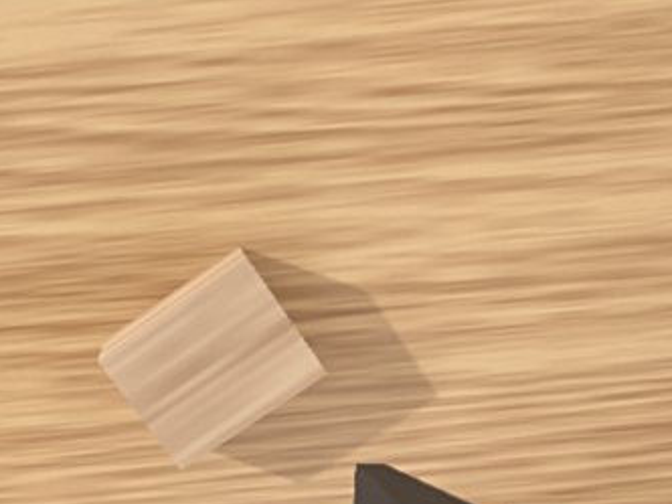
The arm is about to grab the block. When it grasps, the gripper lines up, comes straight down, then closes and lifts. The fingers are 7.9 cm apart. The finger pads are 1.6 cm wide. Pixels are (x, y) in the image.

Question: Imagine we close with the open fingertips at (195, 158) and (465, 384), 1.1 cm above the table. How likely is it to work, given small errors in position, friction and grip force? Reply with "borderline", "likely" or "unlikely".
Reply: unlikely
